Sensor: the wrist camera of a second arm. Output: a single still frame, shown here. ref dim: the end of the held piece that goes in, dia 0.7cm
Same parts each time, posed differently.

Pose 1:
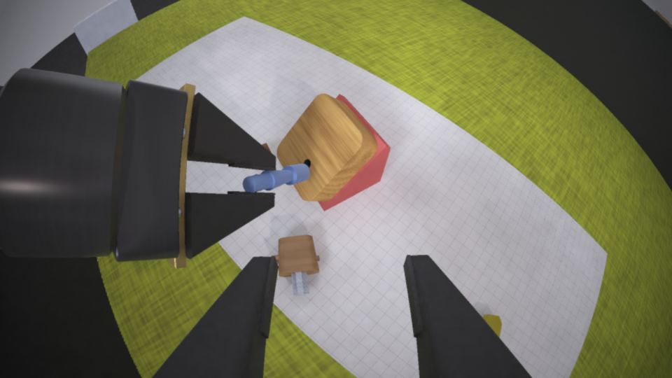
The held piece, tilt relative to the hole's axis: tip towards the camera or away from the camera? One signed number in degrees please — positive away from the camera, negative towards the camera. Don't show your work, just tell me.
+11

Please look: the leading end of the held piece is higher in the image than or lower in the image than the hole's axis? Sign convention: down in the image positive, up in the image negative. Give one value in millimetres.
+5.4

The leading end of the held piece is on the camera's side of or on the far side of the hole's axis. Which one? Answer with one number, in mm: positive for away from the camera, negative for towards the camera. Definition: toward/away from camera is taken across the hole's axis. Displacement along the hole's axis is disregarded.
-4.9

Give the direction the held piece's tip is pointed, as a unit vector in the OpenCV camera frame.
[0.45, -0.17, 0.88]

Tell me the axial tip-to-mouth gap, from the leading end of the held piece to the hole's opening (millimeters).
4.8

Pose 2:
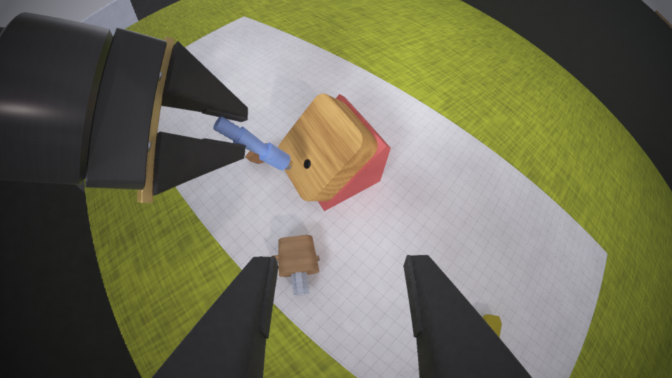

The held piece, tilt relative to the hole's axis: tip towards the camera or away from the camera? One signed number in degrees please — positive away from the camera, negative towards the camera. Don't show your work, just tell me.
-10

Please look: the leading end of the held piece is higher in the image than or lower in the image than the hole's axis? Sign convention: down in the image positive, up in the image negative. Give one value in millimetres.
+3.0

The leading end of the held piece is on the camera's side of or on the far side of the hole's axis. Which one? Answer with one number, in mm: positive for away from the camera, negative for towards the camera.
-0.5

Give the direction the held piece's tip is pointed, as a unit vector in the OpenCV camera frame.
[0.63, 0.39, 0.67]

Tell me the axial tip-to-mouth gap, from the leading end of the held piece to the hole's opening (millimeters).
18.0

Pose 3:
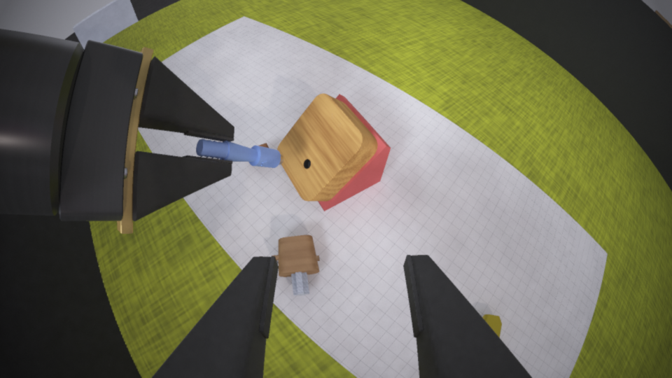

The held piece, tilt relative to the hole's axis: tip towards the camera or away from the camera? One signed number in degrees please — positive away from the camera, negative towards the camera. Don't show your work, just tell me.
0

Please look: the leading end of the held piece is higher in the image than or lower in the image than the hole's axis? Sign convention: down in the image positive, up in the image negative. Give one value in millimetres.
0.0

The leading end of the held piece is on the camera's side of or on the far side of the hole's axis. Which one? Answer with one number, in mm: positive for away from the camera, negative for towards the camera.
0.0

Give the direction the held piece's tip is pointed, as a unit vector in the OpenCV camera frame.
[0.59, 0.05, 0.81]

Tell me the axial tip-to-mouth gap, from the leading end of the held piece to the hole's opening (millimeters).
27.2

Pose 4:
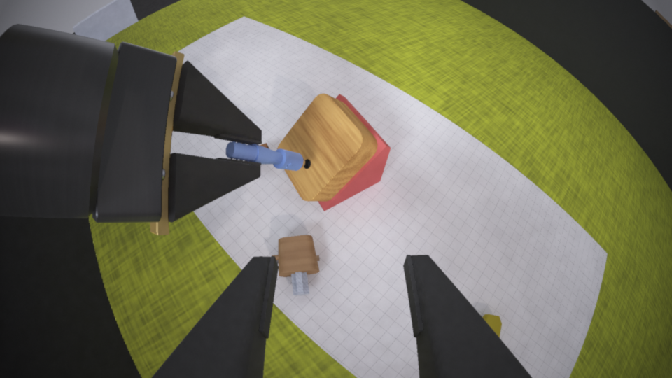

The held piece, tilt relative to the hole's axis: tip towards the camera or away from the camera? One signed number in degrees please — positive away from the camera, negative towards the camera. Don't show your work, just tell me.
+1

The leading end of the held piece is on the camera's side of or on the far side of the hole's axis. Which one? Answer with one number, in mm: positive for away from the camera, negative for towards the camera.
-5.3

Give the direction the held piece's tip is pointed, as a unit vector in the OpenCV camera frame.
[0.57, 0.06, 0.82]

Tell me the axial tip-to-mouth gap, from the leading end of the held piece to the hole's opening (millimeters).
11.8

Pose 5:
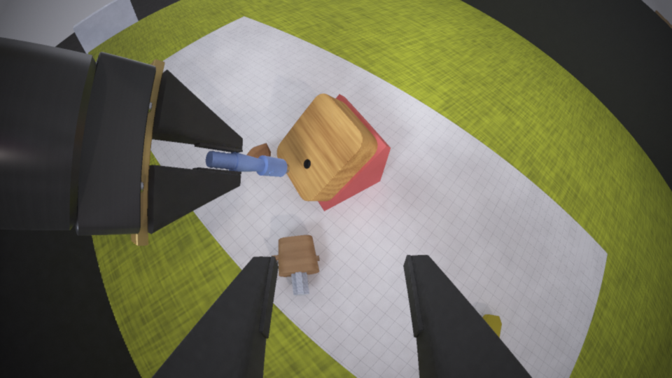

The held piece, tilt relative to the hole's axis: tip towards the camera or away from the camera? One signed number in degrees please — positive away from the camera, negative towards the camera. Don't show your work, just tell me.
0

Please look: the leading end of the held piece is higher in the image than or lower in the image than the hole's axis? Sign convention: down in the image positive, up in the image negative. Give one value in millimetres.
+5.4

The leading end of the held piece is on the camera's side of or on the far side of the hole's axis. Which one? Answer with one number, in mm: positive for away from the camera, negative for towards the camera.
+0.1

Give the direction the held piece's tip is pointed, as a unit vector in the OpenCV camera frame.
[0.59, 0.05, 0.81]

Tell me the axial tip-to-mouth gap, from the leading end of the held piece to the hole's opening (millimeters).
20.3

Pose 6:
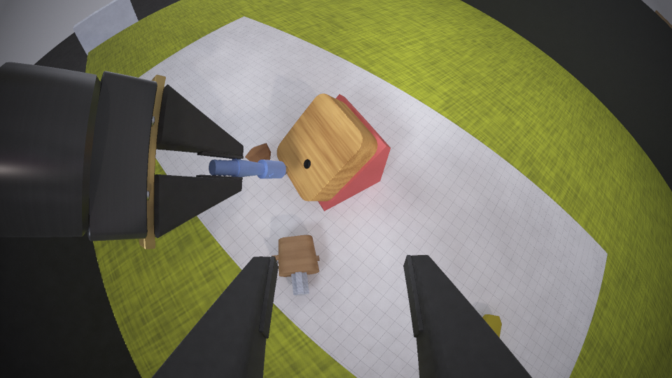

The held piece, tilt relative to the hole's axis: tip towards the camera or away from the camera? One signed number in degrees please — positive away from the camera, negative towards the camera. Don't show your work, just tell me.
+1

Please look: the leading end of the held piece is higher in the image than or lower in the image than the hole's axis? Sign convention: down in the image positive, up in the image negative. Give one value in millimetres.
+6.6

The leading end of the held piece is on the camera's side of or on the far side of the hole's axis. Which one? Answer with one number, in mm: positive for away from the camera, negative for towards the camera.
+6.9

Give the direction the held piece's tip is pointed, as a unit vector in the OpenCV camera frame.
[0.58, -0.01, 0.81]

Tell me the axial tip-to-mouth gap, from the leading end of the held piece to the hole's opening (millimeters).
14.8

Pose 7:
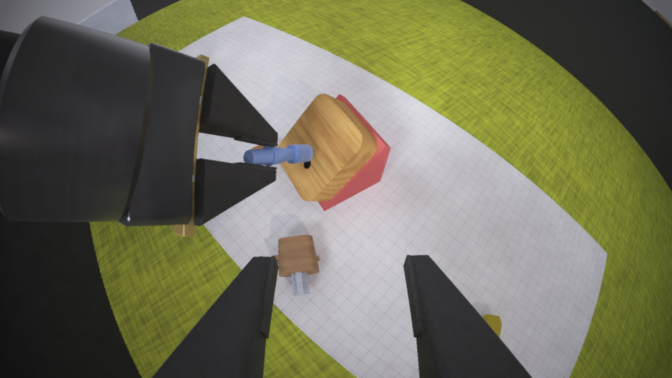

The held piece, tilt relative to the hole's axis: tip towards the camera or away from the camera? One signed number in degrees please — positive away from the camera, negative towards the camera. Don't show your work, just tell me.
+6

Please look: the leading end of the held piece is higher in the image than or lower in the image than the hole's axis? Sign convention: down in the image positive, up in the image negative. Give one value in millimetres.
-8.5

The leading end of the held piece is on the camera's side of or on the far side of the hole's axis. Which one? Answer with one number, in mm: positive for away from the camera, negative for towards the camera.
-2.9

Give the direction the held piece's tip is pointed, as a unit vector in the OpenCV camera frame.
[0.53, -0.14, 0.84]

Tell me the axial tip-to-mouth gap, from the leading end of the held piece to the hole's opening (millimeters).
1.6

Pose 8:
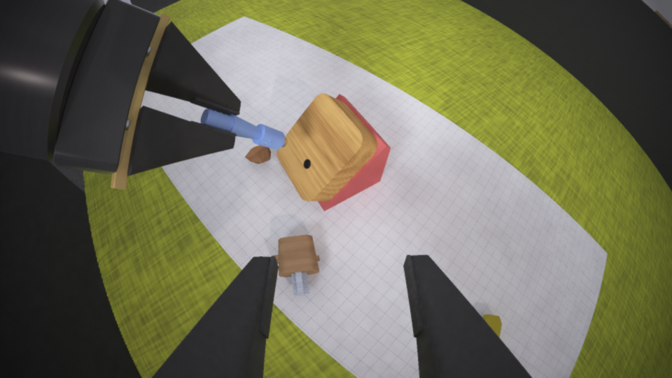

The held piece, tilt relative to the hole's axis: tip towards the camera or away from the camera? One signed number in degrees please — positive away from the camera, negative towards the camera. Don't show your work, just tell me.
-1

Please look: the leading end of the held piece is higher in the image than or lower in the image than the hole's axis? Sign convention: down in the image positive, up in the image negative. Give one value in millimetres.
-11.7

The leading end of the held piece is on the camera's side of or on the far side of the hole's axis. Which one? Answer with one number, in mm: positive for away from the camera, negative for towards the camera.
-1.4

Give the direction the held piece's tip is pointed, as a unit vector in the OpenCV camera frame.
[0.59, 0.13, 0.80]

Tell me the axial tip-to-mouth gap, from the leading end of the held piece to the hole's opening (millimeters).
28.0
